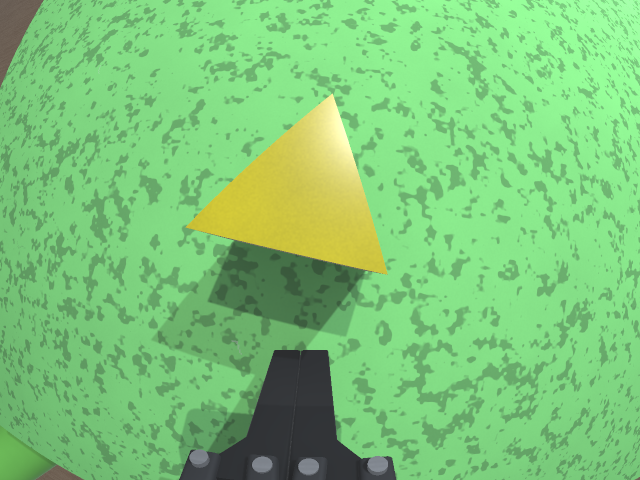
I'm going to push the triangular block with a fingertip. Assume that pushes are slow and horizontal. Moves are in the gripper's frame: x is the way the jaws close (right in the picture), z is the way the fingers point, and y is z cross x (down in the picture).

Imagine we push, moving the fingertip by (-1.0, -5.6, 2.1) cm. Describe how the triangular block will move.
It slides, and turns clockwise by about 25° (seen from above).
